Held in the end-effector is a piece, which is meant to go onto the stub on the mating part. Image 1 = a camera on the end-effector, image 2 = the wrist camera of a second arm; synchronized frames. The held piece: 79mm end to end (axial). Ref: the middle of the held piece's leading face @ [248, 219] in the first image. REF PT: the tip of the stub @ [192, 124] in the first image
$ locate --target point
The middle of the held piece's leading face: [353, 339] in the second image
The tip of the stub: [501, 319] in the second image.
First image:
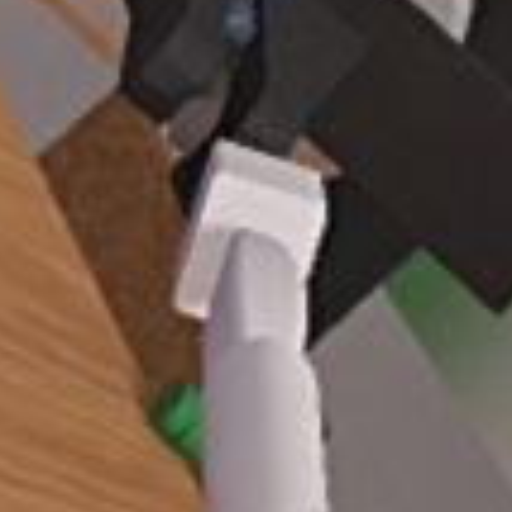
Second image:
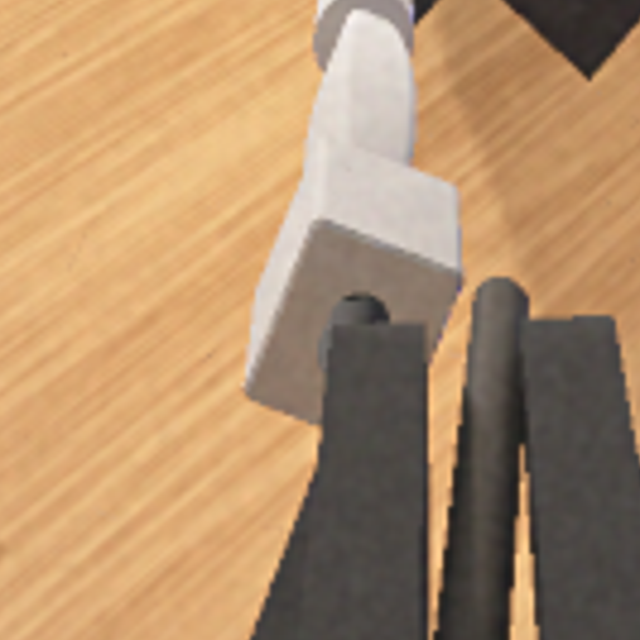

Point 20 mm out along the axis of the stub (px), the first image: [166, 181]
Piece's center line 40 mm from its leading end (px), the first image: [262, 456]
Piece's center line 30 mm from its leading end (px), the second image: [363, 59]
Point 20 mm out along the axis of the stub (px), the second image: [520, 113]
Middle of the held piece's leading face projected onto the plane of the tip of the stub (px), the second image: [351, 351]
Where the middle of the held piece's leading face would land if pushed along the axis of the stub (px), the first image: [248, 216]
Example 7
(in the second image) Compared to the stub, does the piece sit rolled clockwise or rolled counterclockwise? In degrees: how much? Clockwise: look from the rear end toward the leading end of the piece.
Counterclockwise, 24 degrees
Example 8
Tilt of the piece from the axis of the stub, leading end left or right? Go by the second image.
Right
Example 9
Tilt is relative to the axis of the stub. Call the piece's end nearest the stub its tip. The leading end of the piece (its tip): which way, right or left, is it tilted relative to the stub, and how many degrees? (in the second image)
Right, 7°
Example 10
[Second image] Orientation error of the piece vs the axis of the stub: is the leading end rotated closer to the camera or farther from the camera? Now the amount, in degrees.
Closer, 2 degrees
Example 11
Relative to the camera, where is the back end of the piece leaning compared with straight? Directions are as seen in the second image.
Away from the camera
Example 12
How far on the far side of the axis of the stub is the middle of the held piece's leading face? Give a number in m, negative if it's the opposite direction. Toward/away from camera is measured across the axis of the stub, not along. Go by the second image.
0.0037
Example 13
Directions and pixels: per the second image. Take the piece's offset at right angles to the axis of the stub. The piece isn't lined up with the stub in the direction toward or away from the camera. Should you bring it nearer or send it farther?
Nearer
